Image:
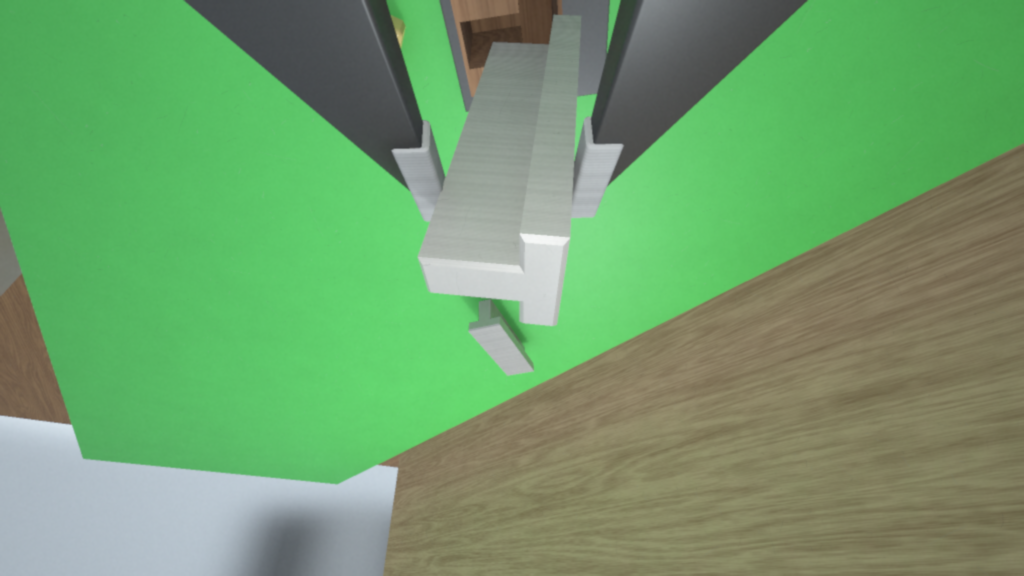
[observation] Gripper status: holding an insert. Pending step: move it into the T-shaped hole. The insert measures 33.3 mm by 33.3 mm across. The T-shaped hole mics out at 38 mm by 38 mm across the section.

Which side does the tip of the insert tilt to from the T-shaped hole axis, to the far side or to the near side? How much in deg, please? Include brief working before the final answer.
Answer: If it were straight, the insert would be seen about 24° from end-on
It's seen about 24° from end-on
Its back end leans 24 - 24 = 0°
Final answer: 0°
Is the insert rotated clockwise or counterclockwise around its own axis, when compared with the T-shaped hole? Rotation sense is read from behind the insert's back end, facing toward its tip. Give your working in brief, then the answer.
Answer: Across its tip, its midline runs from [497, 58] to [573, 61]
Matched to the T-shaped hole, that would run from [497, 63] to [573, 57]
So it's rolled about 7° clockwise
Final answer: clockwise
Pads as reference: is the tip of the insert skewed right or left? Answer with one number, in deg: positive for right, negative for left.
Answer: 8
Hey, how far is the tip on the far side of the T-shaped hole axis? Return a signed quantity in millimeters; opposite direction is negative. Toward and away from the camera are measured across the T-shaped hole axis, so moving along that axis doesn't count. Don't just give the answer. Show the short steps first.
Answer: Tip at [534, 60], T-shaped hole at [511, 39]
Gap along the axis ≈ 4.5 mm
Pushed straight in, it lands at [534, 55]
Its miss has a component of 18.3 px to the far side
Scale that way ≈ 2.65 px/mm
Offset = 18.3 / 2.65 = 6.9 mm
Final answer: 6.9
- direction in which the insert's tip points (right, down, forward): [0.12, -0.80, 0.59]
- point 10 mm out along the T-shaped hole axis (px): [511, 50]
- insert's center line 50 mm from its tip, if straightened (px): [543, 129]
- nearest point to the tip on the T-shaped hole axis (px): [511, 44]
